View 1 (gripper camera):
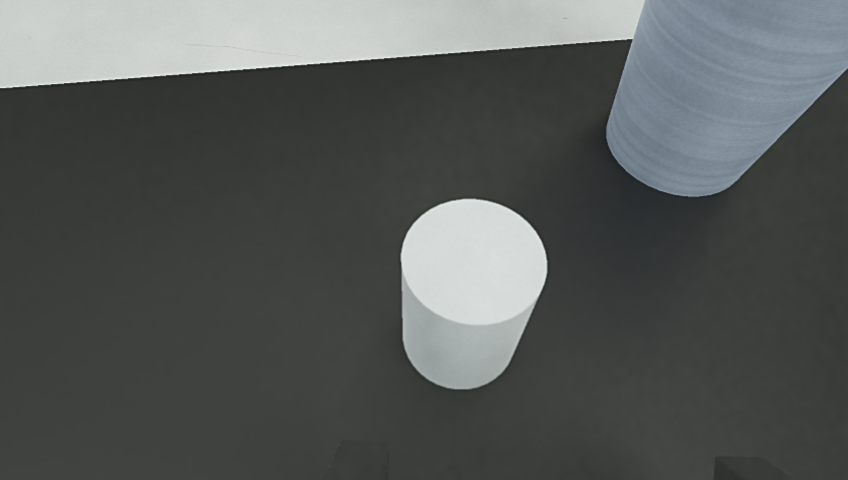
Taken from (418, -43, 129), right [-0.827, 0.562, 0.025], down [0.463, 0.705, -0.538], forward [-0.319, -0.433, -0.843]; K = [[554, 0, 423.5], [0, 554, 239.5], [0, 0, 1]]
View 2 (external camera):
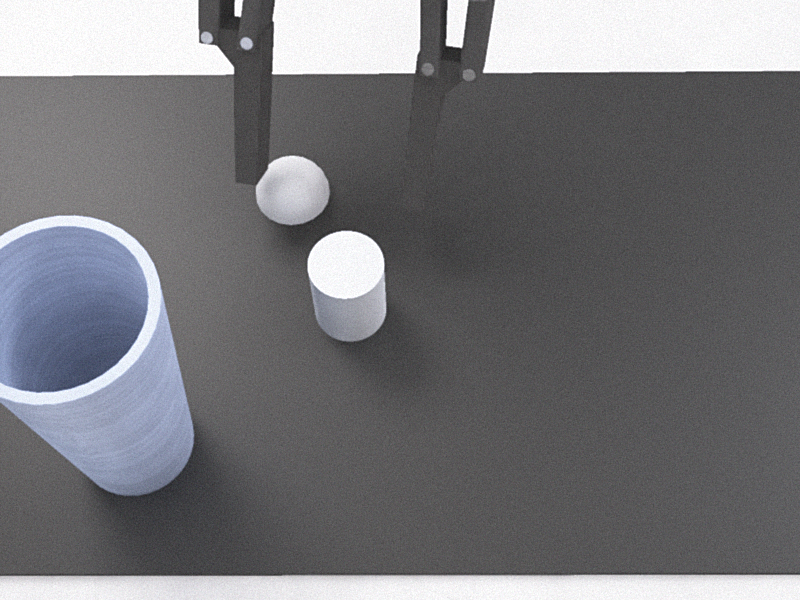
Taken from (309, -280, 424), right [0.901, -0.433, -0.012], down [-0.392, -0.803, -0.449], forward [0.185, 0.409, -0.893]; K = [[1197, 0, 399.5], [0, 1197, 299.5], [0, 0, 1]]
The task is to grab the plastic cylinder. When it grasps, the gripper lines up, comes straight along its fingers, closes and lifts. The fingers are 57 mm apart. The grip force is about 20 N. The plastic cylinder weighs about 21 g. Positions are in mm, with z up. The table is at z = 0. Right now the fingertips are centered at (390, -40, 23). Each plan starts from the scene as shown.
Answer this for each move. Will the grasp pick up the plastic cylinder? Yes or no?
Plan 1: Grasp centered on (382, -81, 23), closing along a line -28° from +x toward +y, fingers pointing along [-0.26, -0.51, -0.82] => Yes
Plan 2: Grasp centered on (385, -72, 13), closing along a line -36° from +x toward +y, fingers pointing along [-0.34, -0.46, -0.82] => Yes
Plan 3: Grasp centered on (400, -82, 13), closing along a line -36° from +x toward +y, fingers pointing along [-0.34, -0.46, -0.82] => No
